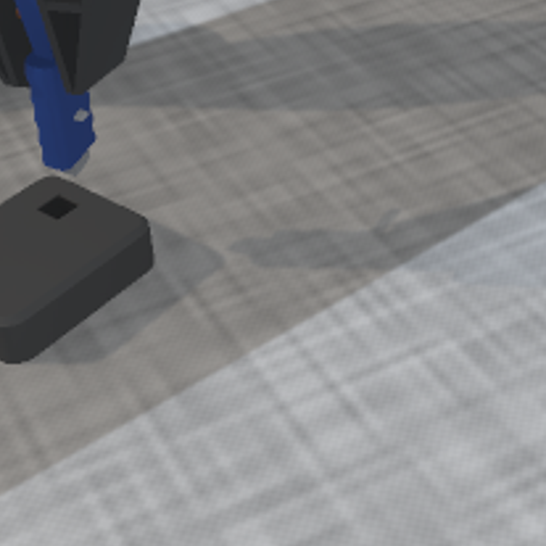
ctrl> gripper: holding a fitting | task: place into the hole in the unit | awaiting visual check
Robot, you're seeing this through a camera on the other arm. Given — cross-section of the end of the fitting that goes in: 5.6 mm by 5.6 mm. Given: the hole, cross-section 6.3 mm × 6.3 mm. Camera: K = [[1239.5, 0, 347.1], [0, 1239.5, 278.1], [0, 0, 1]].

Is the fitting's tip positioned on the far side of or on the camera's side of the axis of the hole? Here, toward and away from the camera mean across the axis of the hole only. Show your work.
Bottom at (73, 170), hole at (58, 206)
Gap along the axis ≈ 10.5 mm
Pushed straight in, it lands at (81, 210)
Its miss has a component of 7.2 px towards the camera
Scale that way ≈ 2.65 px/mm
Offset = 7.2 / 2.65 = 2.7 mm
So: camera's side

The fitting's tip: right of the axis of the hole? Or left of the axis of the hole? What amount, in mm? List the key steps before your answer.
Bottom at (73, 170), hole at (58, 206)
Gap along the axis ≈ 10.5 mm
Pushed straight in, it lands at (81, 210)
Its miss has a component of 21.8 px right
Scale that way ≈ 4.65 px/mm
Offset = 21.8 / 4.65 = 4.7 mm
So: 4.7 mm right

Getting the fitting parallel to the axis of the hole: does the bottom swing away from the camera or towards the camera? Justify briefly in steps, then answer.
If it were straight, the fitting would be seen about 56° from end-on
It's seen about 49° from end-on
Its rear end leans 56 - 49 = 7° towards the camera, so its bottom points away from the camera
So: towards

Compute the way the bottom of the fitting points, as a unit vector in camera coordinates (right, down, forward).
[-0.03, 0.69, 0.73]
